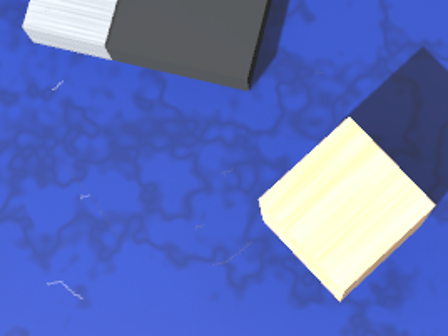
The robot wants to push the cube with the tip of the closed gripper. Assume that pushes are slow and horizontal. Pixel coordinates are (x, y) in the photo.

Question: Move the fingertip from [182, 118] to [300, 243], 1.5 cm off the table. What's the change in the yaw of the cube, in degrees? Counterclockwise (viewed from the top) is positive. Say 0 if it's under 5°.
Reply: 47
